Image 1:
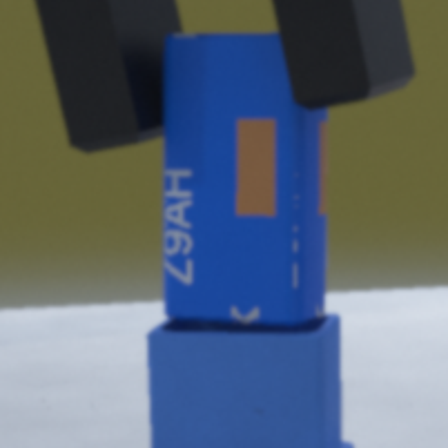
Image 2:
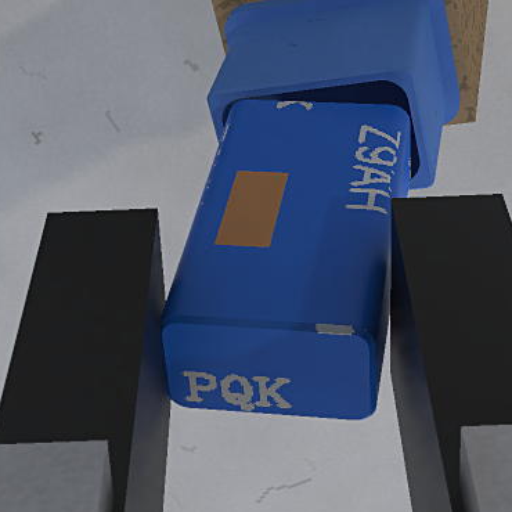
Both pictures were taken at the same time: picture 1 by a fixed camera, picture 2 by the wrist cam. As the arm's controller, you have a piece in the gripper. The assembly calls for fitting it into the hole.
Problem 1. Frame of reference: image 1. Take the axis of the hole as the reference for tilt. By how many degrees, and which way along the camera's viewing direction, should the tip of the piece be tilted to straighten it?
5° away from the camera
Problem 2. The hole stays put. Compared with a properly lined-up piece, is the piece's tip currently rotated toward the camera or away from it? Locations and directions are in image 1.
The tip is rotated 5° toward the camera.
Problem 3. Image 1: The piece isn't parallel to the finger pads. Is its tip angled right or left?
left
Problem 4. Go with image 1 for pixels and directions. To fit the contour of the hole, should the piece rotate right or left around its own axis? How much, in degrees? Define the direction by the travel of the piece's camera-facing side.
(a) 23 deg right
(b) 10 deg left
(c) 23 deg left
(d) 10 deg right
d
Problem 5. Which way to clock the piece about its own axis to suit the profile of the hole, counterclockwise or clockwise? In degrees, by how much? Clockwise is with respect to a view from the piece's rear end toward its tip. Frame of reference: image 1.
10 deg counterclockwise
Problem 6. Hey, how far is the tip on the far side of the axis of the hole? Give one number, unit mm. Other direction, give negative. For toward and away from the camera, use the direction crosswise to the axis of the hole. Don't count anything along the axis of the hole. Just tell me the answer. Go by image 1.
0.1
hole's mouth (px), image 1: [246, 322]
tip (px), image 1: [245, 317]
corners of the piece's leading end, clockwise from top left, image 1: [163, 318], [197, 310], [324, 317], [296, 325]
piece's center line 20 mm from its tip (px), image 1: [245, 193]
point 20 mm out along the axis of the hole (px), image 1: [242, 199]
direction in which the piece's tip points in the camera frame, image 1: [-0.02, 1.00, 0.08]
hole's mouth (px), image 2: [320, 141]
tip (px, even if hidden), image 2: [320, 144]
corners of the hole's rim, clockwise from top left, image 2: [216, 101], [404, 77], [423, 180], [243, 200]
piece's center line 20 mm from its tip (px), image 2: [299, 234]
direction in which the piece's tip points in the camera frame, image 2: [0.17, -0.61, 0.77]
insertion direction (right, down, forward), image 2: [0.18, -0.54, 0.82]
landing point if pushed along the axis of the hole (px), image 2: [321, 141]
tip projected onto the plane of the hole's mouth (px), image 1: [245, 322]
